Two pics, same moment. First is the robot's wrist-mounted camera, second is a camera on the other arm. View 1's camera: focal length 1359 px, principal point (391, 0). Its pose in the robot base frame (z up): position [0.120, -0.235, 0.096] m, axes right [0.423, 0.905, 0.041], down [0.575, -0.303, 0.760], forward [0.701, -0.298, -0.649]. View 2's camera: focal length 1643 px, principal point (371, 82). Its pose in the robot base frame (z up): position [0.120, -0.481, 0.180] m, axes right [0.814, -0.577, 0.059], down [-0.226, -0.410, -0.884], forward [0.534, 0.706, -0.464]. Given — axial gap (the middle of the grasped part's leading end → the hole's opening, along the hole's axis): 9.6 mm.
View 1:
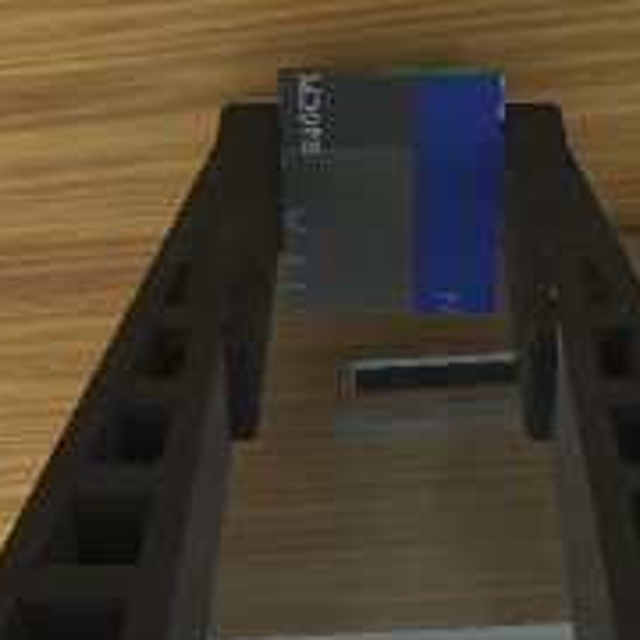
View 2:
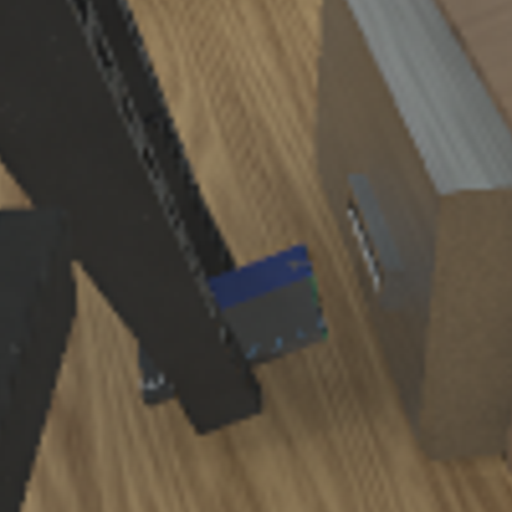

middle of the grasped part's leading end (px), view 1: (391, 308)
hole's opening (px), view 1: (458, 372)
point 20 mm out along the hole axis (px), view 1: (458, 292)
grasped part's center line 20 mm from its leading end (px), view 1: (391, 165)
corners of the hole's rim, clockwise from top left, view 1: (355, 366), (559, 355), (562, 378), (355, 389)
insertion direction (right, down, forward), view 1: [0.04, 0.65, 0.76]
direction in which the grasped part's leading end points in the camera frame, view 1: [0.00, 0.89, 0.45]
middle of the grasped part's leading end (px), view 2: (316, 288)
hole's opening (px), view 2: (363, 240)
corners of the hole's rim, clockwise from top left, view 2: (349, 195), (380, 273), (378, 288), (348, 209)
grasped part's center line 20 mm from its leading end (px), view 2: (206, 331)
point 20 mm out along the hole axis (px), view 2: (249, 248)
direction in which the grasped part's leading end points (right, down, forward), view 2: [0.93, -0.36, -0.02]
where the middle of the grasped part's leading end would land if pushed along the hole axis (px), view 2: (371, 284)
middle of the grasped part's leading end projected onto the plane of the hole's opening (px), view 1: (394, 345)
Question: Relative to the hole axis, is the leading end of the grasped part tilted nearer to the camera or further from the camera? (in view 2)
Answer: nearer
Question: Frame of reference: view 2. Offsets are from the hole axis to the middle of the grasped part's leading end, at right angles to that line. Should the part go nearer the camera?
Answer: No
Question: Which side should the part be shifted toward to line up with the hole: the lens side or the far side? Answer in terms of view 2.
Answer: the far side
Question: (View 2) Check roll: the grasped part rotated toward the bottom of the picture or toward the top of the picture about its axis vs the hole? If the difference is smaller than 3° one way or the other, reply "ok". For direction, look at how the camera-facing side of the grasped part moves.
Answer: ok
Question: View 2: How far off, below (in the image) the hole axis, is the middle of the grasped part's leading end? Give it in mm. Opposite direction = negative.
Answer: 7.6
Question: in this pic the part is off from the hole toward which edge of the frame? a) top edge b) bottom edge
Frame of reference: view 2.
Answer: b
